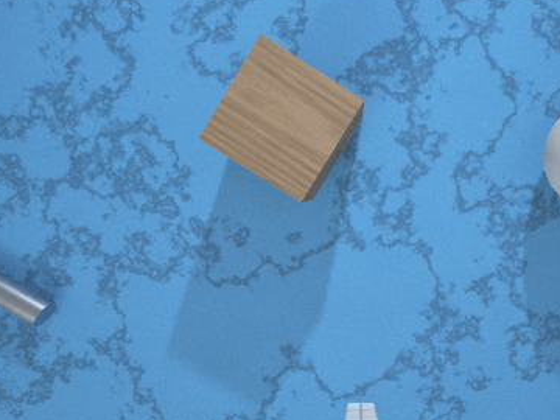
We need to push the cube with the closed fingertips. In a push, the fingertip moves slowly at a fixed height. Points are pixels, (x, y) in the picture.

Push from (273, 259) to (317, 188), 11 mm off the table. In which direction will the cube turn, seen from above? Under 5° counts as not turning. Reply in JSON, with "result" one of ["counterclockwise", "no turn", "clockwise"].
{"result": "counterclockwise"}
